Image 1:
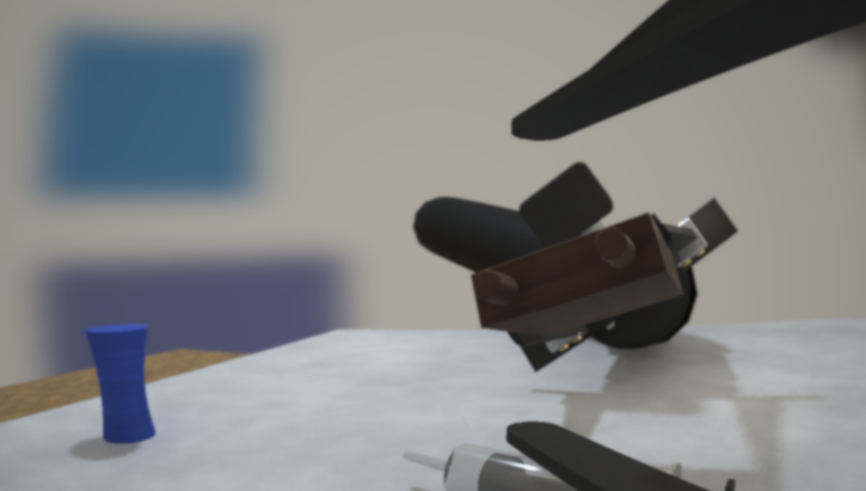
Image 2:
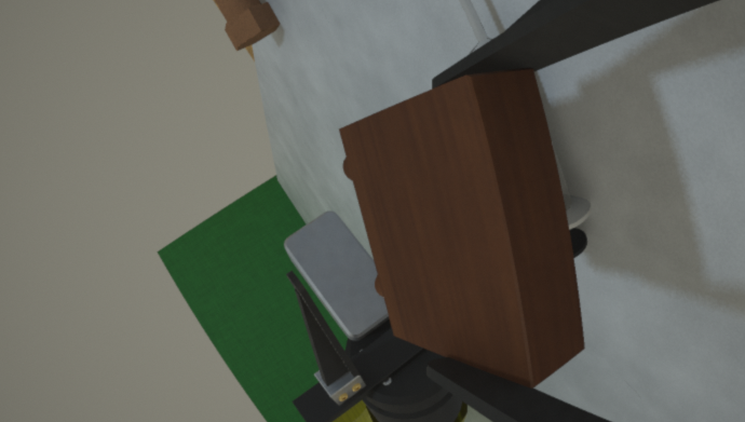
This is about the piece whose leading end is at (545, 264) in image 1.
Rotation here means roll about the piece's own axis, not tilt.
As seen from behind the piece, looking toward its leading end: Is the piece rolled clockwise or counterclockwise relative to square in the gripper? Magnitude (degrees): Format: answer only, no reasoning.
Counterclockwise, 18 degrees
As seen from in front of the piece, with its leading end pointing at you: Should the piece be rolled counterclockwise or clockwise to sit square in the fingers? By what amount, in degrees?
Counterclockwise, 18 degrees
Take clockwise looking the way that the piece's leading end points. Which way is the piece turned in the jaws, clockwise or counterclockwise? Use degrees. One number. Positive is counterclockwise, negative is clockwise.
18
